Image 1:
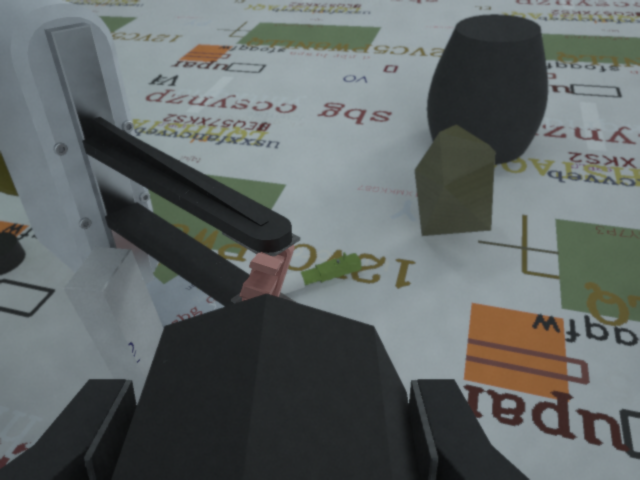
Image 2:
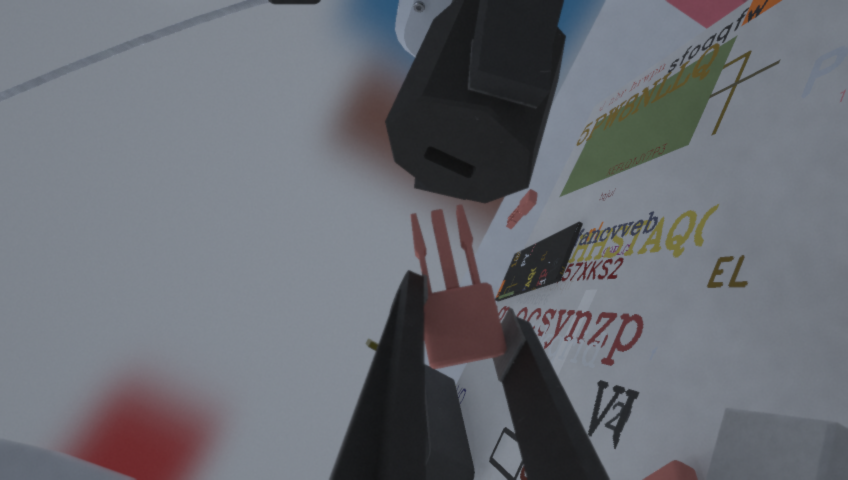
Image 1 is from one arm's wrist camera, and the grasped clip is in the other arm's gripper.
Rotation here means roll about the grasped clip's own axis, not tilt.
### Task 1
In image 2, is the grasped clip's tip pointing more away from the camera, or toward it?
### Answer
Away
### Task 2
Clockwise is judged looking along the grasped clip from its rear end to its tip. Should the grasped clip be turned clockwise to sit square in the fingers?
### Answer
Yes
